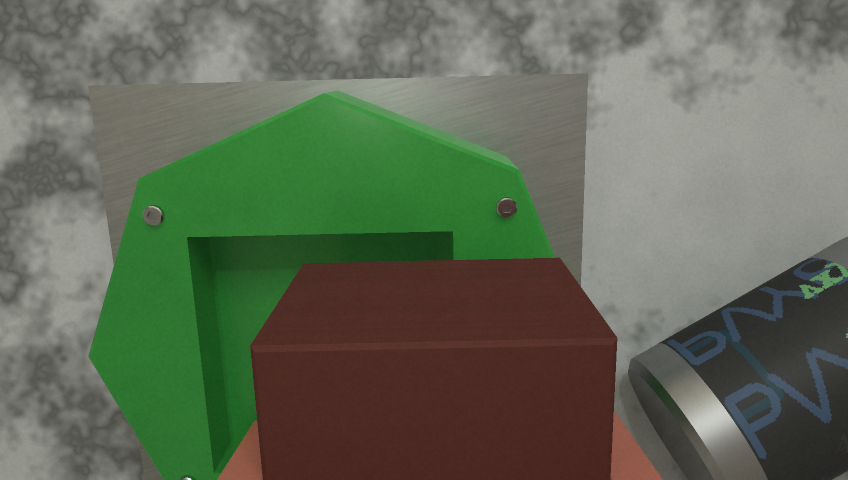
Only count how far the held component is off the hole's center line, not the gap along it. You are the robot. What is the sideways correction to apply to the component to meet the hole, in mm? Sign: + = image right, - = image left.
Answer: -25 mm
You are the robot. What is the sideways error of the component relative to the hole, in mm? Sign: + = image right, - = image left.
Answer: +25 mm
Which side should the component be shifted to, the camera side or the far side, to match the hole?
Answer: The far side, 5 mm.
